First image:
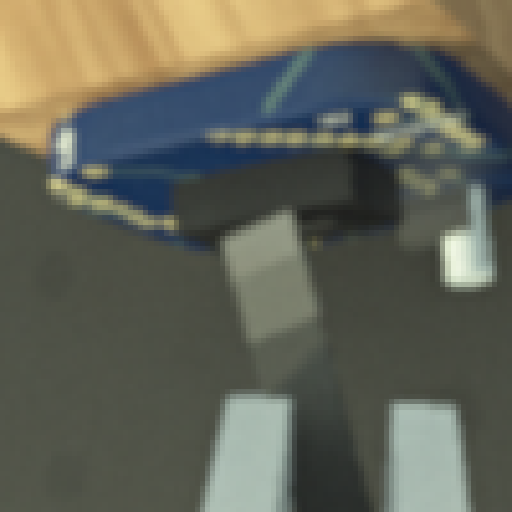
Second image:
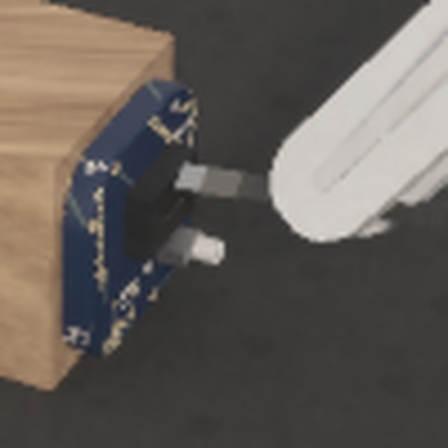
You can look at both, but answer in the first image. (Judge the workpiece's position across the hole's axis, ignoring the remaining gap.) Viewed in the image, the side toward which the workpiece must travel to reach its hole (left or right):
Right
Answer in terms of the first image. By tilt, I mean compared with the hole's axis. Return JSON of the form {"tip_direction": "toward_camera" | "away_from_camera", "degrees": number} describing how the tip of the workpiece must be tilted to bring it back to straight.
{"tip_direction": "toward_camera", "degrees": 6}
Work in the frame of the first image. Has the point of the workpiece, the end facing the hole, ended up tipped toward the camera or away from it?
Away from it
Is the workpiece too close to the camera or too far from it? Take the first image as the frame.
Too close
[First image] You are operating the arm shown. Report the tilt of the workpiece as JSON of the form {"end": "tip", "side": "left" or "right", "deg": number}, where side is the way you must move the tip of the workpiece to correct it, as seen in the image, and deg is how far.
{"end": "tip", "side": "right", "deg": 10}
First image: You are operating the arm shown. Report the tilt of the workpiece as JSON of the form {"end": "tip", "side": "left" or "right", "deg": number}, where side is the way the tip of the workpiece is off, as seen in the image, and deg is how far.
{"end": "tip", "side": "left", "deg": 10}
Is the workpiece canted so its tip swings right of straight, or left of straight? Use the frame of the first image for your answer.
Left
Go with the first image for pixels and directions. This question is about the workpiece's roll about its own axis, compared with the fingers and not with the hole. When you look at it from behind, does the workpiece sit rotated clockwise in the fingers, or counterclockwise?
counterclockwise
